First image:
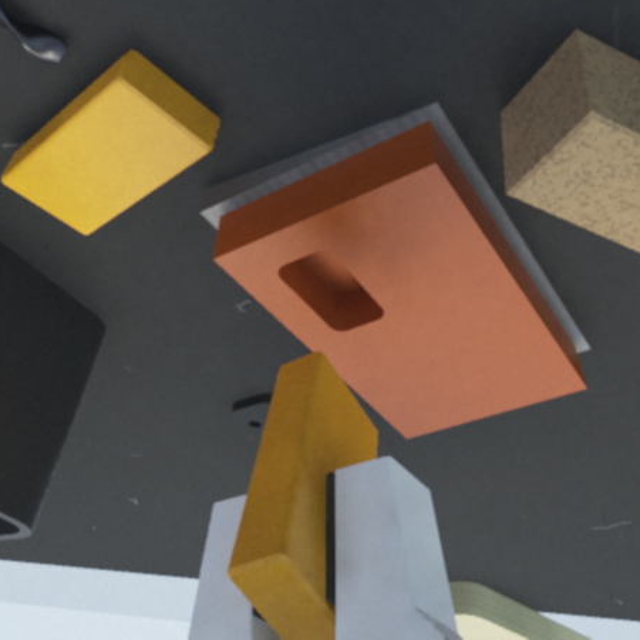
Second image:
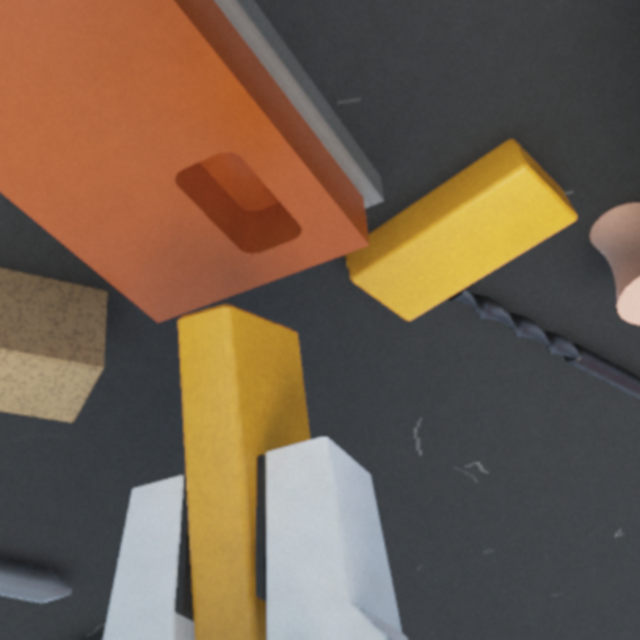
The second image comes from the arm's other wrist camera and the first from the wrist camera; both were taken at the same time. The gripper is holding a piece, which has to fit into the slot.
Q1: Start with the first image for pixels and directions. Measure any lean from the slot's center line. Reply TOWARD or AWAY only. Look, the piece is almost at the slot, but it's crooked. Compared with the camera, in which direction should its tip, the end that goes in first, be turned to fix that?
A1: TOWARD
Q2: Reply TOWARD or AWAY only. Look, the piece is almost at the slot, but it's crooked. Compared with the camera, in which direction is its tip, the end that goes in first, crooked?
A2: AWAY
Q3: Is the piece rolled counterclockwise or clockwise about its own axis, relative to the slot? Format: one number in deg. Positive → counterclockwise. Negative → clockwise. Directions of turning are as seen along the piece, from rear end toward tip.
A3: 0
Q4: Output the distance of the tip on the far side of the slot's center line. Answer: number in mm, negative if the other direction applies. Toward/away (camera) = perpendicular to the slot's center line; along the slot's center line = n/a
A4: 0.2
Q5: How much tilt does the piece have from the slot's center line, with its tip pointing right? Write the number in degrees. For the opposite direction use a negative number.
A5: 6
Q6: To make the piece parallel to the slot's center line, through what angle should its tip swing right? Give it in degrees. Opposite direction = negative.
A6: -6
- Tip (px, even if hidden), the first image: (329, 399)
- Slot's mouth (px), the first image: (332, 293)
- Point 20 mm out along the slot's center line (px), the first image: (332, 385)
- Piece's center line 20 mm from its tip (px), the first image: (315, 492)
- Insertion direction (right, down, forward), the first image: [0.01, -0.70, 0.71]
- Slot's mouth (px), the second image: (240, 206)
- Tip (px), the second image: (240, 323)
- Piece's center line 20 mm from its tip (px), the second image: (253, 474)
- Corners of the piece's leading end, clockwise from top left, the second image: (180, 316), (226, 303), (294, 330), (252, 341)
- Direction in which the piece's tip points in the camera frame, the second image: [-0.09, -0.89, 0.45]
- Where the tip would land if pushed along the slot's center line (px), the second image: (243, 205)
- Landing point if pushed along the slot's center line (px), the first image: (330, 294)
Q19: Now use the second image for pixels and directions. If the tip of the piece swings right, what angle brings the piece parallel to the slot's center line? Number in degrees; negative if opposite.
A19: 6
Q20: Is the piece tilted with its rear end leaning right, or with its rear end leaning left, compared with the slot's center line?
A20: Right
